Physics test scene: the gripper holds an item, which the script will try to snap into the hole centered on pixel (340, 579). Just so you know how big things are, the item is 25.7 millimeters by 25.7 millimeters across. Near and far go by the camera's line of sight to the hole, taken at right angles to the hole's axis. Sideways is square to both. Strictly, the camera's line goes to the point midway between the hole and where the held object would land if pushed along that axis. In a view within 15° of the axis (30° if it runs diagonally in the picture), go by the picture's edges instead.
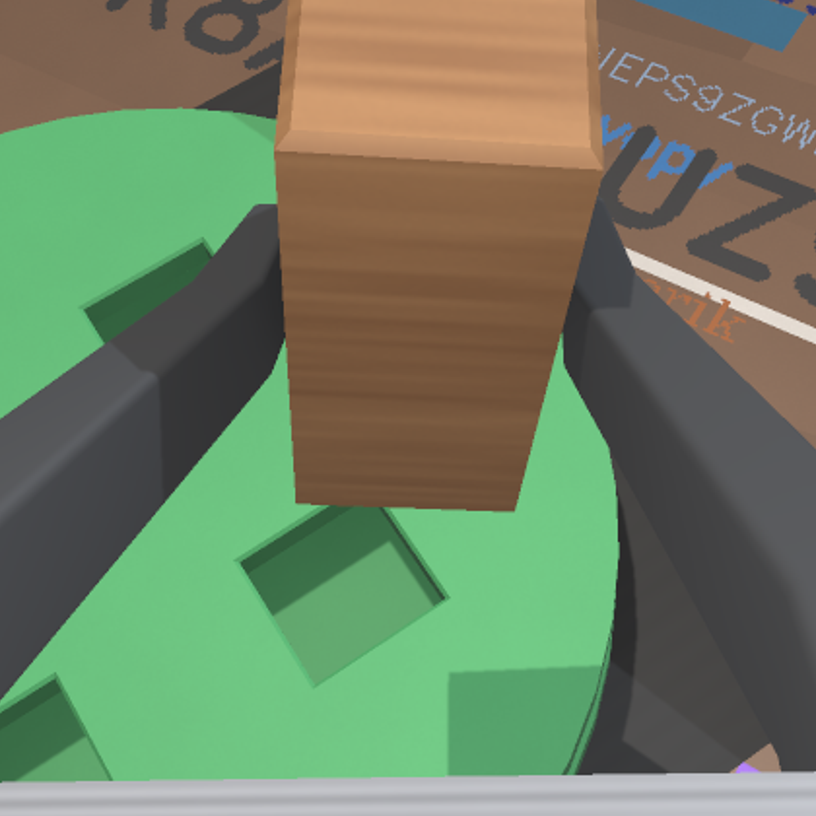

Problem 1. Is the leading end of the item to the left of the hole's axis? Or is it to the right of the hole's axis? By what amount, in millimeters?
17.1 mm right
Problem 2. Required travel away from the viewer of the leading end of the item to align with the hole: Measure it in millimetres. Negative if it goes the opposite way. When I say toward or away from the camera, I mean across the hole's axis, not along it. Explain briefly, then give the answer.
Tip at [409, 415], hole at [340, 579]
Gap along the axis ≈ 85.7 mm
Pushed straight in, it lands at [459, 621]
Its miss has a component of 81.6 px toward the viewer
Scale that way ≈ 5.42 px/mm
Offset = 81.6 / 5.42 = 15.1 mm
Final answer: 15.1
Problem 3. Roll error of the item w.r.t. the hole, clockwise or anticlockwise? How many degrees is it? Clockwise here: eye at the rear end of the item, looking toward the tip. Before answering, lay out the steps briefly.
Across its tip, its midline runs from [313, 411] to [503, 419]
Matched to the hole, that would run from [326, 460] to [487, 372]
So it's rolled about 34° clockwise
Final answer: 34° clockwise
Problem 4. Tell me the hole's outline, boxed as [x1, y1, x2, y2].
[238, 481, 445, 683]
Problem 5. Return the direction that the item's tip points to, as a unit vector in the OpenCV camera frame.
[-0.10, 0.50, 0.86]
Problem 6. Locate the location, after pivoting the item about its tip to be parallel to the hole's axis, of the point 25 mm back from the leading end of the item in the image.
[385, 317]
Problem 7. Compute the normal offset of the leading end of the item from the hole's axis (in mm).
22.8
